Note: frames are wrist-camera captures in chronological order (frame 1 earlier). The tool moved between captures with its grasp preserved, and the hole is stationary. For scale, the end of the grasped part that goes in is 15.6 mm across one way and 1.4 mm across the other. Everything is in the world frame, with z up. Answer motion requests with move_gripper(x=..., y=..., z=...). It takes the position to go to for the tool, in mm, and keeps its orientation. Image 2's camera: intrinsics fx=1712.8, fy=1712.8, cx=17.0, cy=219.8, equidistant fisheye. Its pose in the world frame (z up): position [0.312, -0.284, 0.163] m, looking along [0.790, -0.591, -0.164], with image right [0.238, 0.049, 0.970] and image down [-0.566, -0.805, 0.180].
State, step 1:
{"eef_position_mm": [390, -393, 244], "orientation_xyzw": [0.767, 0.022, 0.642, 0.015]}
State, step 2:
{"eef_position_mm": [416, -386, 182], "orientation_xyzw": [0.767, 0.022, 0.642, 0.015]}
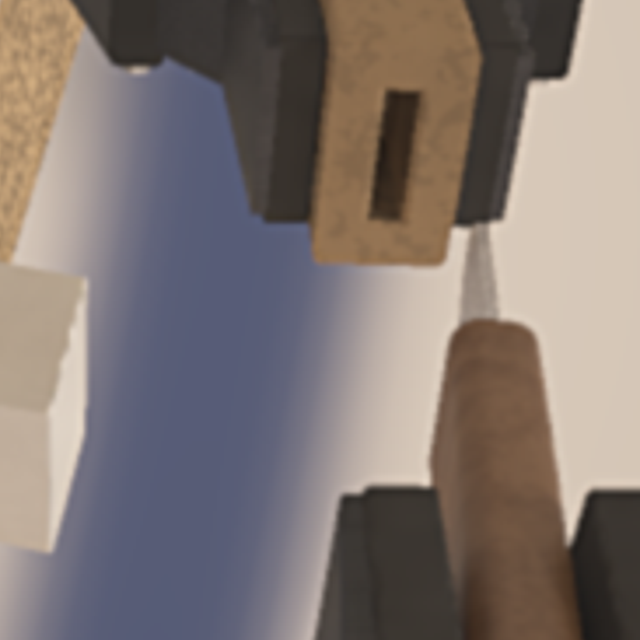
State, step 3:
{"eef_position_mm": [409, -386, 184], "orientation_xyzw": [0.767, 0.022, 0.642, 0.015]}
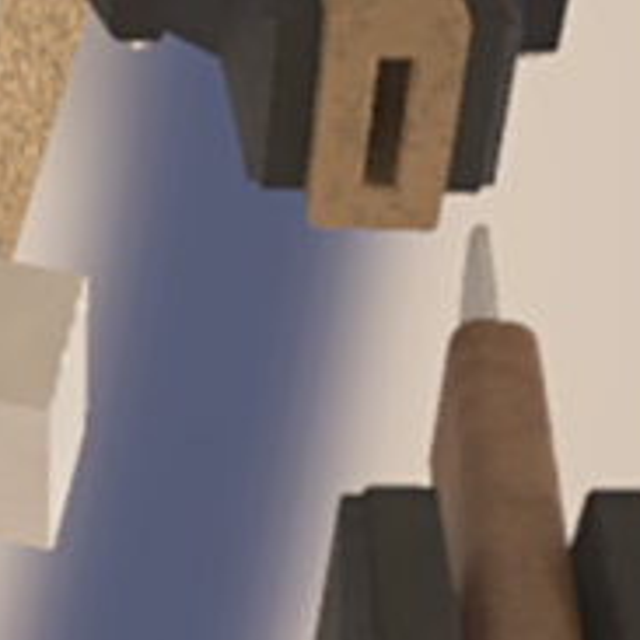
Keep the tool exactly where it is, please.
move_gripper(x=409, y=-386, z=184)
